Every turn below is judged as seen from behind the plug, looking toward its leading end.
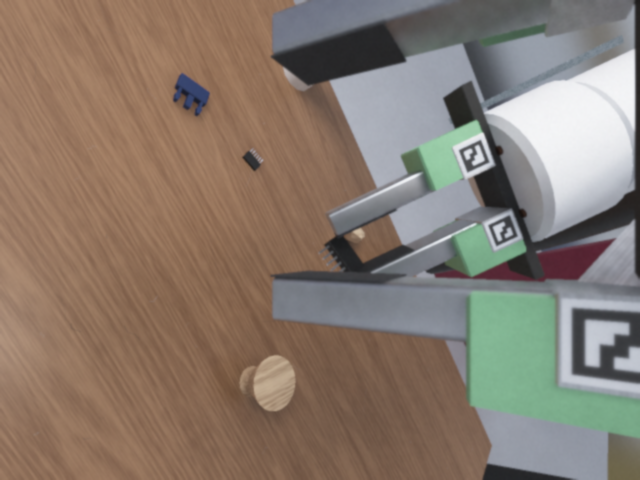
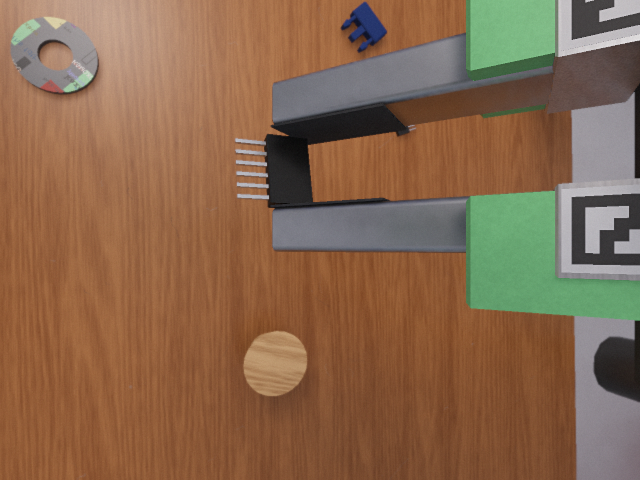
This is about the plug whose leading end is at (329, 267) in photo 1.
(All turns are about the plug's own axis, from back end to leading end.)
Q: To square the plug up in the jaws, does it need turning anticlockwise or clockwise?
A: anticlockwise
